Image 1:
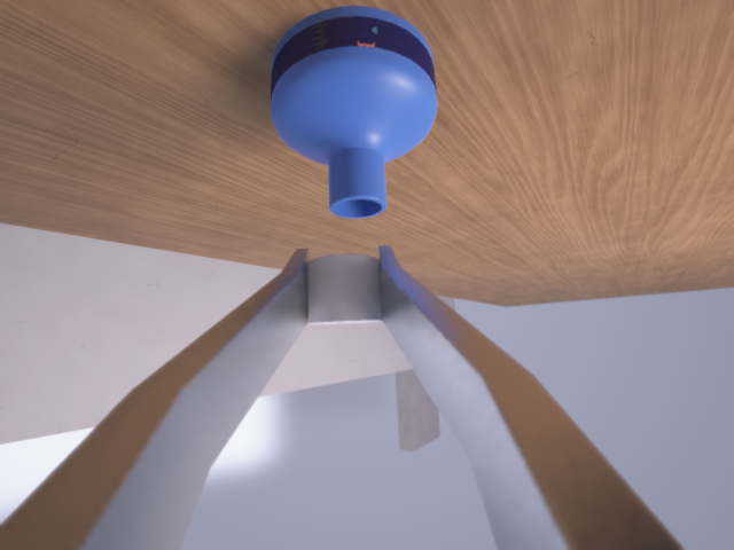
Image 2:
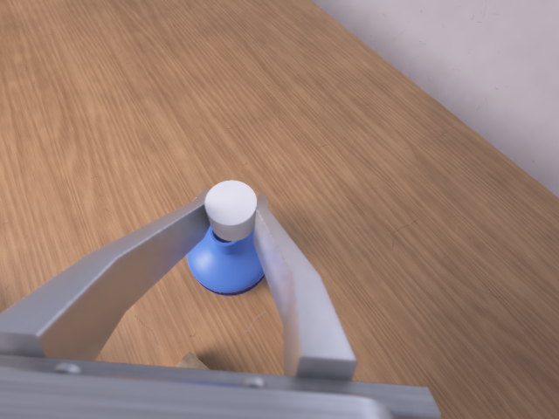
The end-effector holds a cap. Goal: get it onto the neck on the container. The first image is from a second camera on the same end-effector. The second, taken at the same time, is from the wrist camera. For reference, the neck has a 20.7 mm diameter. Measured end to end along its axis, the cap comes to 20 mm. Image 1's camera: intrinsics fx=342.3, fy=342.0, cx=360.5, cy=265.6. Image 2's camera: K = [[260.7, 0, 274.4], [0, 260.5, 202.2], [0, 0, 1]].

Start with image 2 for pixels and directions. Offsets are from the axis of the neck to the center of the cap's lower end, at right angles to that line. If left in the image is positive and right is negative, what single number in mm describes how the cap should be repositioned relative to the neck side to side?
+4.9 mm

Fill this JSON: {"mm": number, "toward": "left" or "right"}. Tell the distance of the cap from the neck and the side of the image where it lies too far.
{"mm": 4.9, "toward": "right"}

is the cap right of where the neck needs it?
yes

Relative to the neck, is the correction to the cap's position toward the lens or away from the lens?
Away from the lens

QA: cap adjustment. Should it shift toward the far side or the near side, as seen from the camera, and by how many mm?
Far side, 3.7 mm

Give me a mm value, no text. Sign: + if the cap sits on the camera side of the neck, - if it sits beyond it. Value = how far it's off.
3.7
